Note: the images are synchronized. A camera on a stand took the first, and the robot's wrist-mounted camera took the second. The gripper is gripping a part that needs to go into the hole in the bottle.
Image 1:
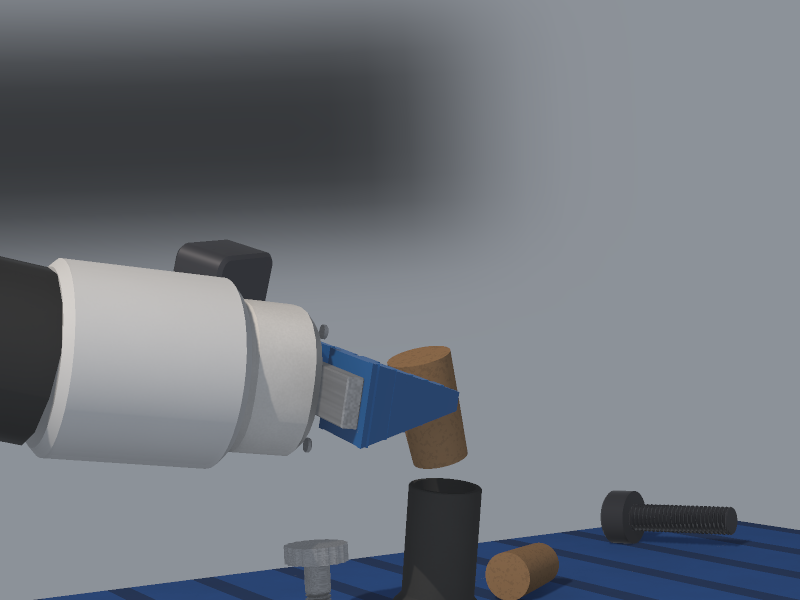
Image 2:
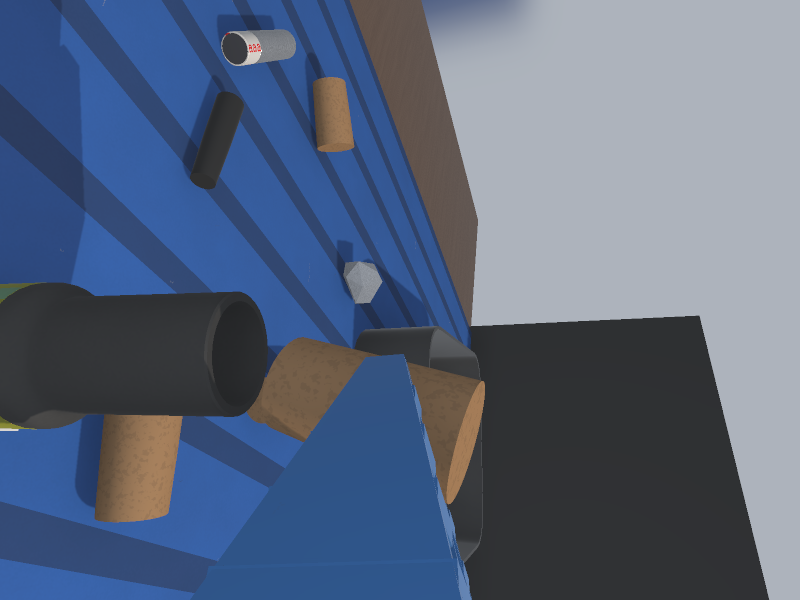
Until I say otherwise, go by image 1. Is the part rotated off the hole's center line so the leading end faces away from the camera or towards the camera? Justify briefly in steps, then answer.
If it were straight, the part would be seen about 79° from end-on
It's seen about 71° from end-on
Its rear end leans 79 - 71 = 8° towards the camera, so its leading end points away from the camera
Answer: away

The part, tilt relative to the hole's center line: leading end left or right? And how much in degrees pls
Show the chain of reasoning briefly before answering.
Leading end at [440, 458]
30 mm back along its center line: [424, 381]
If it were straight, that would be at [446, 377]
The difference has a component of 21.6 px left
At about 2.75 px/mm, that's 21.6 / 2.75 = 7.9 mm
Its rear end leans asin(7.9 / 30) = 15° that way, so its leading end points right
Answer: 15 degrees right

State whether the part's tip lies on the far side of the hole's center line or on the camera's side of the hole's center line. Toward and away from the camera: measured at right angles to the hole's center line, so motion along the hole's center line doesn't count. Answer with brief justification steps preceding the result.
Image 1: leading end at [440, 458], hole at [445, 485]
Image 2: leading end at [291, 382], hole at [241, 353]
Let g be the gap along the axis, d the offset away from image 1's camera, and s the offset to the right in image 1
s ≈ -2.5 mm
In image 1 it looks 10.0 mm out along the axis: 0.98 g + 0.21 d = 10.0
In image 2 it looks 6.4 mm across the axis (down is positive): -0.85 d - 0.53 s = 6.4
Solving: g = 11.5 mm, d = -6.0 mm
Answer: camera's side
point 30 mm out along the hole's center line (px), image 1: [451, 406]
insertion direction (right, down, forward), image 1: [-0.07, 0.99, 0.10]
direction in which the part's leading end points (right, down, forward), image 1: [0.21, 0.95, 0.23]
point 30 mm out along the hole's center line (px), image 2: [373, 352]
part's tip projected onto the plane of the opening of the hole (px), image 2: [242, 382]
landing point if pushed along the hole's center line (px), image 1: [438, 488]

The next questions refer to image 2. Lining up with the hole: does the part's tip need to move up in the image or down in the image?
up
